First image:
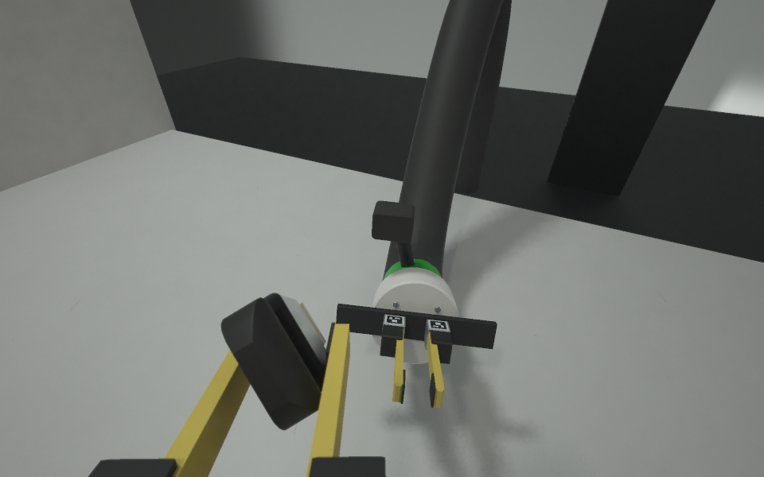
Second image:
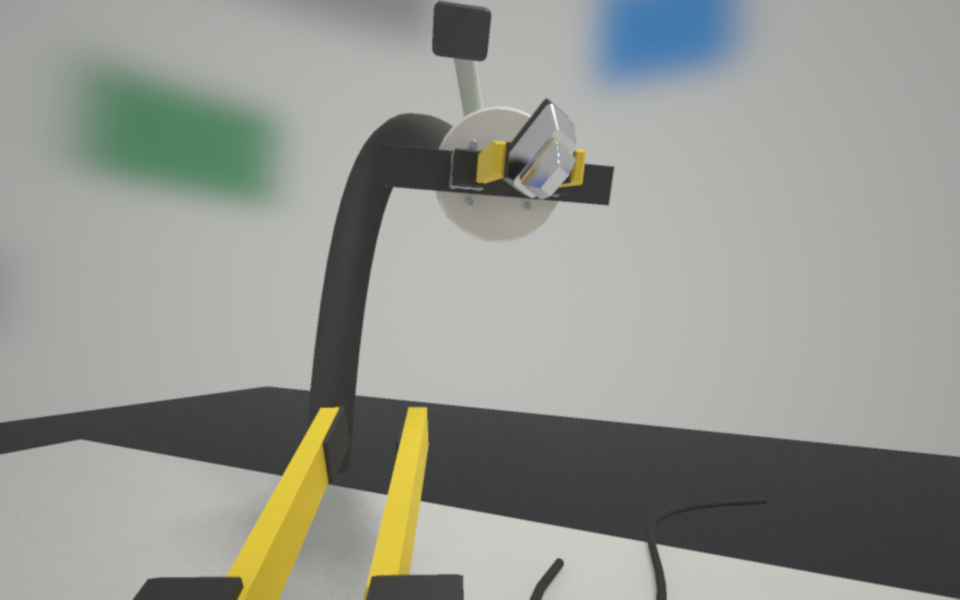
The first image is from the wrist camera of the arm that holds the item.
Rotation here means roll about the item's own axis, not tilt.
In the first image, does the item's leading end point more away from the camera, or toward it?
Away
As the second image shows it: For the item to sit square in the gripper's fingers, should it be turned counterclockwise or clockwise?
Counterclockwise
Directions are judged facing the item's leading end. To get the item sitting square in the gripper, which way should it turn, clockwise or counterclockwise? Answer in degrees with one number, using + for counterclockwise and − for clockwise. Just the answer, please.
31
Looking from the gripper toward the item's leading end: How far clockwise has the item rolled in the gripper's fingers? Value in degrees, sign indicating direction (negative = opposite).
-31
